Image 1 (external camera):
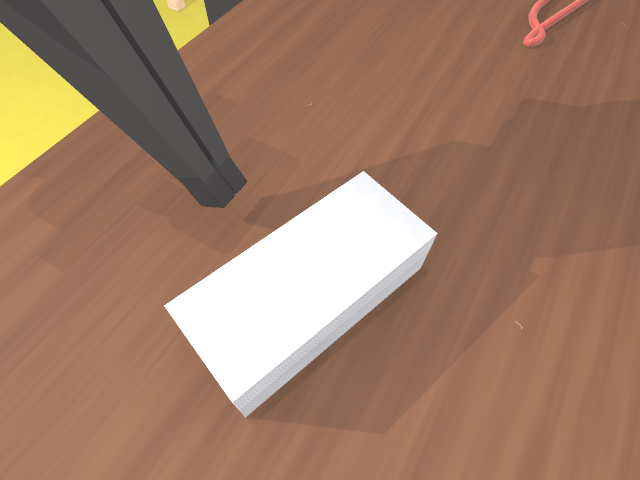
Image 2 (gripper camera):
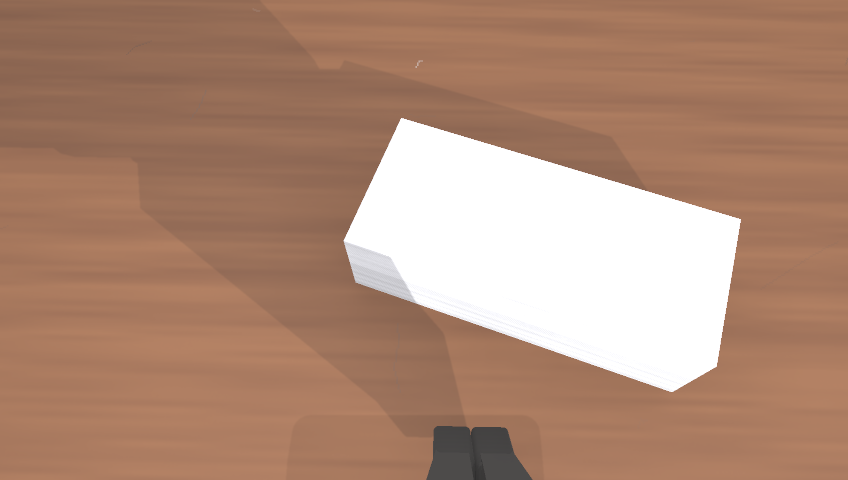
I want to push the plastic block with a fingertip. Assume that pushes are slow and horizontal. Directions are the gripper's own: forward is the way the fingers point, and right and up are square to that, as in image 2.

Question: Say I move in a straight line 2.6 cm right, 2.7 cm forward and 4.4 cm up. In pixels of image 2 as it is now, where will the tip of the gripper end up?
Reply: (558, 270)

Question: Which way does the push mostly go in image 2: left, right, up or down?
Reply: up

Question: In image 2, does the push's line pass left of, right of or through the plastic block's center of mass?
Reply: Right of it

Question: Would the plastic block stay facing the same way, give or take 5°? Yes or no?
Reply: No
